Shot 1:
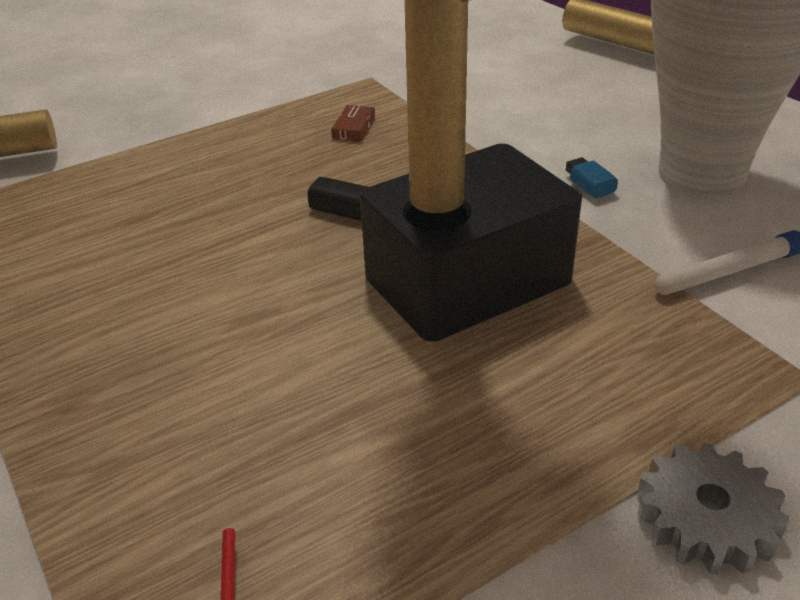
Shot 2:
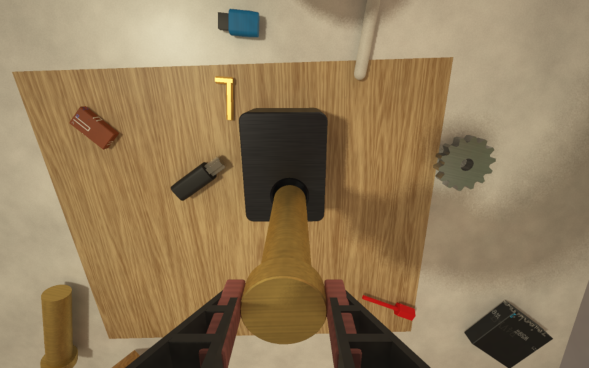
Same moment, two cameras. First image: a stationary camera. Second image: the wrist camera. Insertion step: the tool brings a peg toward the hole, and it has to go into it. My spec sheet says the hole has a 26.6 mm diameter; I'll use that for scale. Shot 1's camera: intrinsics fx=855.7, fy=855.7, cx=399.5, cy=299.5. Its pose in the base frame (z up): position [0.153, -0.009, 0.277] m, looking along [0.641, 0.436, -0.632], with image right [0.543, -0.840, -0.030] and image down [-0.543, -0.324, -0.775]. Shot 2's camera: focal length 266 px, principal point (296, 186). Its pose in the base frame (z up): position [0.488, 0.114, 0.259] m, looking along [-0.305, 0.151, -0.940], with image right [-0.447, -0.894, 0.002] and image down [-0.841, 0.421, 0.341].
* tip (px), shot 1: (436, 198)
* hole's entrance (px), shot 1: (436, 211)
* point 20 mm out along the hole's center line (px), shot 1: (436, 171)
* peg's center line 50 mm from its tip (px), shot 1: (436, 89)
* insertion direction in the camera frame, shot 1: [0.03, 0.77, 0.63]
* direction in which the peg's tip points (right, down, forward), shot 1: [0.03, 0.77, 0.63]
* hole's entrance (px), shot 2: (289, 196)
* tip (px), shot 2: (289, 200)
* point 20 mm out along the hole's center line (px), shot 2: (289, 207)
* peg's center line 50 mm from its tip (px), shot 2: (287, 234)
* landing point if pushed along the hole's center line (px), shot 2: (290, 196)
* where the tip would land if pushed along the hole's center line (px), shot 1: (436, 211)

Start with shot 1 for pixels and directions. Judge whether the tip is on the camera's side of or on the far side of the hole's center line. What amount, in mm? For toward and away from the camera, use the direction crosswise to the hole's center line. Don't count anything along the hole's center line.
camera's side, 0.3 mm

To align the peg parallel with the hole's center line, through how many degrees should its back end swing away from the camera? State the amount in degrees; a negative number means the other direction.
0.0
